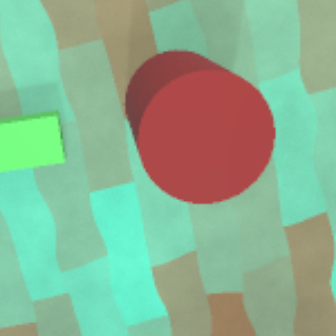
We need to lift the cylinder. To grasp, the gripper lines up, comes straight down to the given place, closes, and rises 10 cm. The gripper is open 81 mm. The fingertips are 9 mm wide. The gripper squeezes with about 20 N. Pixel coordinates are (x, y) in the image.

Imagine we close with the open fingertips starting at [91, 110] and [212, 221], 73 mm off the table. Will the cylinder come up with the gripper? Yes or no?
No
